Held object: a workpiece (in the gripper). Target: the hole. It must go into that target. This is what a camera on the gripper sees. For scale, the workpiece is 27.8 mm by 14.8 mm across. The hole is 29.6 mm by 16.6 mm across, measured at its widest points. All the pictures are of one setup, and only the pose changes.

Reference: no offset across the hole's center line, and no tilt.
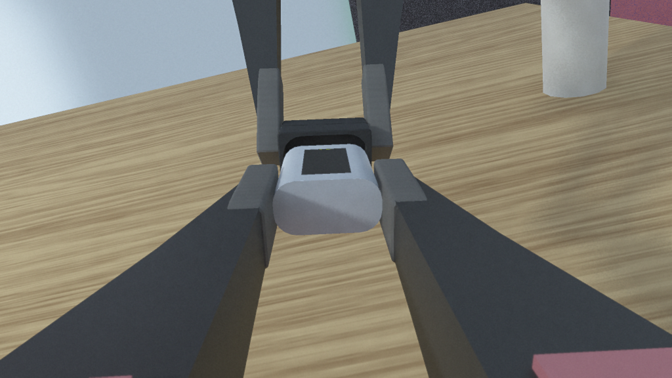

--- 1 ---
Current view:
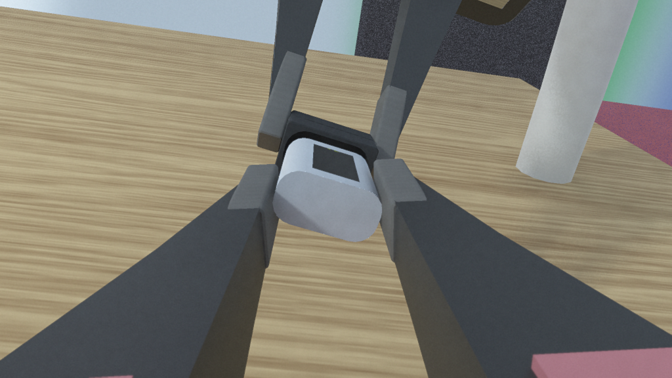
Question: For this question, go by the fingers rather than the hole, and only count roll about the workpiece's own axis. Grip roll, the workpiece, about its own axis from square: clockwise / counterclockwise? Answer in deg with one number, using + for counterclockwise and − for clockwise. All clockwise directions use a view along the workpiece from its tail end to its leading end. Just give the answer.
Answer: -20

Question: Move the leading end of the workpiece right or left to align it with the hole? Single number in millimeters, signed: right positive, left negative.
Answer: 0

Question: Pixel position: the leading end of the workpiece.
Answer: (326, 167)

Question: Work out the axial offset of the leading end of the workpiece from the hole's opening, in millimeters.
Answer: 7

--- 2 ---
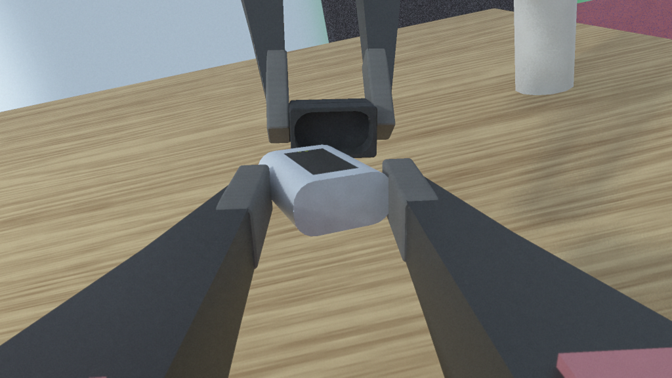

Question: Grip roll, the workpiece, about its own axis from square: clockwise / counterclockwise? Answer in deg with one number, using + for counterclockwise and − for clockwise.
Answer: 0

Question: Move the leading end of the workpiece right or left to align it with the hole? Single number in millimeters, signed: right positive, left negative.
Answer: 14

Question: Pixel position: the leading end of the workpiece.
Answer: (299, 169)

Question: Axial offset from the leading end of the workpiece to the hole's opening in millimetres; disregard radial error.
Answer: Unclear from nearly end-on: probably 15 to 34 mm. A look from the side would settle it.

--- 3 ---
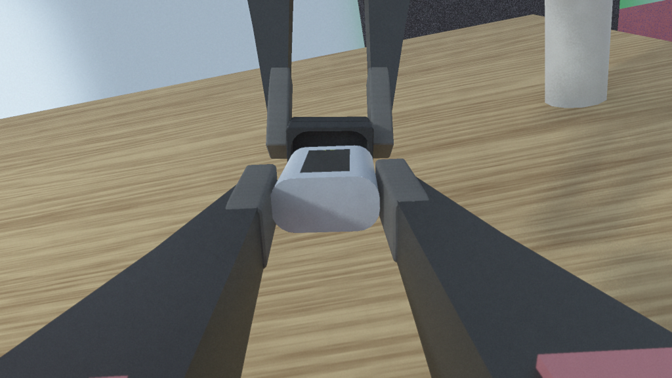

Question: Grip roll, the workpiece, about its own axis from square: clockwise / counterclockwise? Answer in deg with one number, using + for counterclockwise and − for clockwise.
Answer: 0

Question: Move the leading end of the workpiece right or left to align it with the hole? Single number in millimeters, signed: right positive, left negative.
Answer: 0

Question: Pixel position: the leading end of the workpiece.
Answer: (331, 168)

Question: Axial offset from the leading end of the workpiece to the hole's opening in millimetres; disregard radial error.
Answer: Unclear from nearly end-on: probably 14 to 33 mm. A look from the side would settle it.

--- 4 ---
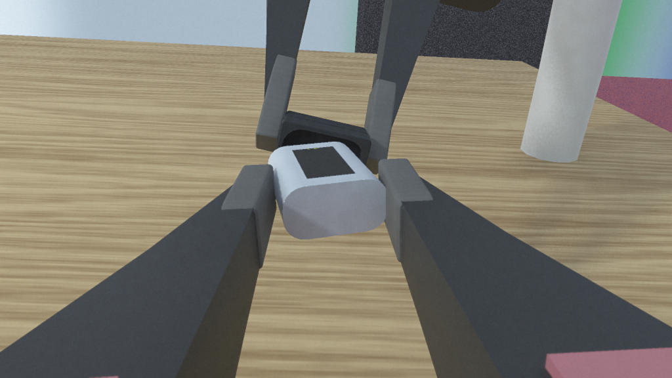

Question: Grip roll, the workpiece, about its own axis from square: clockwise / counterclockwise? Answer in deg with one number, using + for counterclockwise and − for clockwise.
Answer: 0

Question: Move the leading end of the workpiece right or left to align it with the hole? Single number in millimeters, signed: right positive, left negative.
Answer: 4

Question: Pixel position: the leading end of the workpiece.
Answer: (310, 165)

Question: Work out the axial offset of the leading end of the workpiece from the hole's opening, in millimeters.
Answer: 15

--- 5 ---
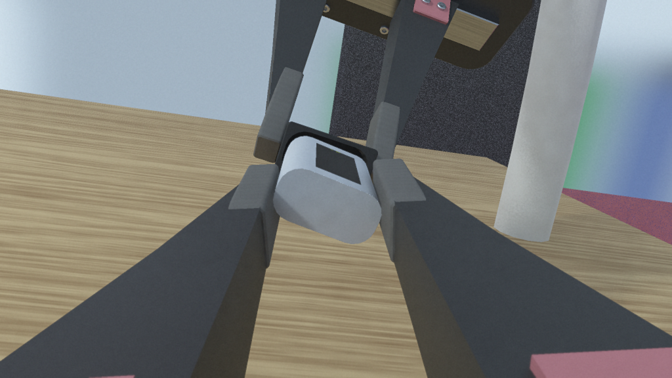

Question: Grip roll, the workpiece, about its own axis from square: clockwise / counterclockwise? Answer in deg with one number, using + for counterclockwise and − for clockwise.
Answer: -25

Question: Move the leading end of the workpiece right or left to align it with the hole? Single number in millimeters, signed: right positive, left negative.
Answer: 0

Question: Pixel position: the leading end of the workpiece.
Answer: (326, 167)

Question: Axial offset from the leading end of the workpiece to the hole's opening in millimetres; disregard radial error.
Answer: Unclear from nearly end-on: probably 0 to 15 mm. A look from the side would settle it.
